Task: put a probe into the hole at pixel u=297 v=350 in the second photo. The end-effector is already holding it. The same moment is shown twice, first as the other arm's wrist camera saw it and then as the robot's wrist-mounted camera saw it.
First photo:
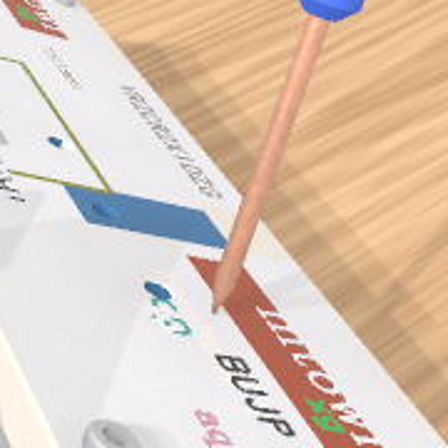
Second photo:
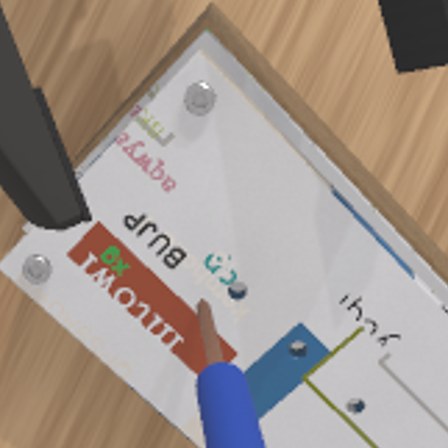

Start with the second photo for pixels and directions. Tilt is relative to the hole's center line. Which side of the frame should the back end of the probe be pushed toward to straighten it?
Left
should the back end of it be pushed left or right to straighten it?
left
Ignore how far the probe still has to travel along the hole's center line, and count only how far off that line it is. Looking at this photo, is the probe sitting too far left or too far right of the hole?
It's sitting too far left.
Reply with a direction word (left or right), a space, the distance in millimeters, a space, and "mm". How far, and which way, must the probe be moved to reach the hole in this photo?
right 18 mm
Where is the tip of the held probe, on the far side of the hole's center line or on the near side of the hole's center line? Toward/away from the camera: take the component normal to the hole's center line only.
Near side
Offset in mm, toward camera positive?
10 mm
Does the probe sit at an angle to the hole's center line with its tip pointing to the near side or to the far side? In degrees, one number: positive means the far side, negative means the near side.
-1
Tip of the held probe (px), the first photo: (213, 313)
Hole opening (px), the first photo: (105, 210)
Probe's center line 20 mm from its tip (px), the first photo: (271, 151)
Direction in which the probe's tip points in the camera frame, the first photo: [-0.33, 0.94, 0.09]
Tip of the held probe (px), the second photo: (201, 299)
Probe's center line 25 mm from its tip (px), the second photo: (213, 352)
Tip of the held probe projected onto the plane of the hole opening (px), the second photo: (201, 299)
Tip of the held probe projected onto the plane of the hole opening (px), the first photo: (212, 315)
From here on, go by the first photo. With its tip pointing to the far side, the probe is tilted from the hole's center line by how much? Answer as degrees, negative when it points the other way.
-1
